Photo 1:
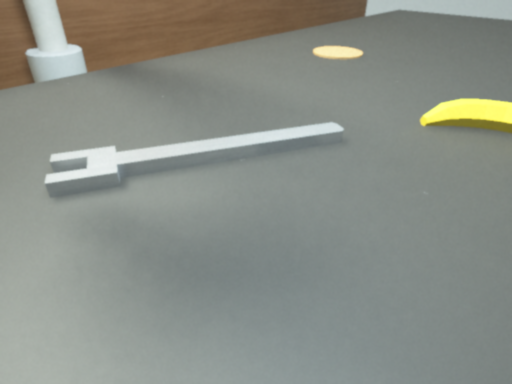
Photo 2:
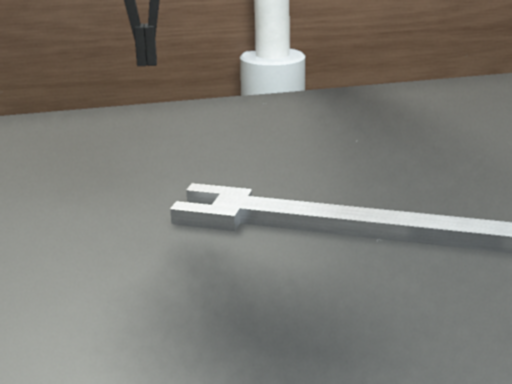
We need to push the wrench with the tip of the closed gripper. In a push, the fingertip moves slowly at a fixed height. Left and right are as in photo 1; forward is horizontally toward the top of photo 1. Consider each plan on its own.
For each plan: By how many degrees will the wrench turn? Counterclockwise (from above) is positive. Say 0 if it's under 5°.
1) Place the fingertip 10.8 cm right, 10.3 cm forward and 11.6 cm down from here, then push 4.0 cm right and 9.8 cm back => 21
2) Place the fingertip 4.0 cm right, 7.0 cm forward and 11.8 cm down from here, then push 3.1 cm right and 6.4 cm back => 20
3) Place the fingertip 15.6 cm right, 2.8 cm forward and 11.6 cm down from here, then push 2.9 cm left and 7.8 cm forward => 27
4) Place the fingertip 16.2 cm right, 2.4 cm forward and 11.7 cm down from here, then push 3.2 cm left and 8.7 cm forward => 30
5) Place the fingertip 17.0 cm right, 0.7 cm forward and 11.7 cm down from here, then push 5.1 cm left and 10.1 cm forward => 30
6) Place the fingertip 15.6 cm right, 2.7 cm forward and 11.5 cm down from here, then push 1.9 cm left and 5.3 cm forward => 18
